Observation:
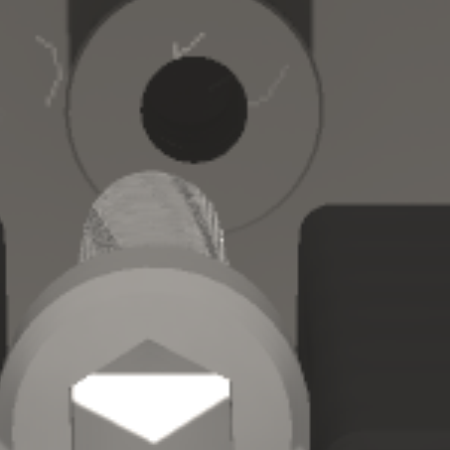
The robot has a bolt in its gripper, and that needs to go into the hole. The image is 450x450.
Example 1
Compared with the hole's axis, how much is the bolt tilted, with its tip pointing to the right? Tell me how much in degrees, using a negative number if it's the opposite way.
0
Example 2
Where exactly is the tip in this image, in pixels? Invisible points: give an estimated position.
[152, 237]
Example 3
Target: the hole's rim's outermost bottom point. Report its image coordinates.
[194, 163]
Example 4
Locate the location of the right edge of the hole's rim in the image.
[247, 109]
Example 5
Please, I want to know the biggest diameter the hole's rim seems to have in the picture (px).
107
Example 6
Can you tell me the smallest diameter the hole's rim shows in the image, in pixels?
106
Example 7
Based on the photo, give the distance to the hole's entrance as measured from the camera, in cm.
20.3 cm
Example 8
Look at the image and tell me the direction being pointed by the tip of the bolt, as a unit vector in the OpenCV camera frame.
[0.00, -0.01, 1.00]
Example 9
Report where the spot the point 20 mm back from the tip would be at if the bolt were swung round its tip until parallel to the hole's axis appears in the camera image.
[152, 307]
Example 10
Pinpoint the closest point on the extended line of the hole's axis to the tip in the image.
[214, 241]
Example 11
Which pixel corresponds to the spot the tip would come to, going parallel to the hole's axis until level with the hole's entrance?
[152, 107]
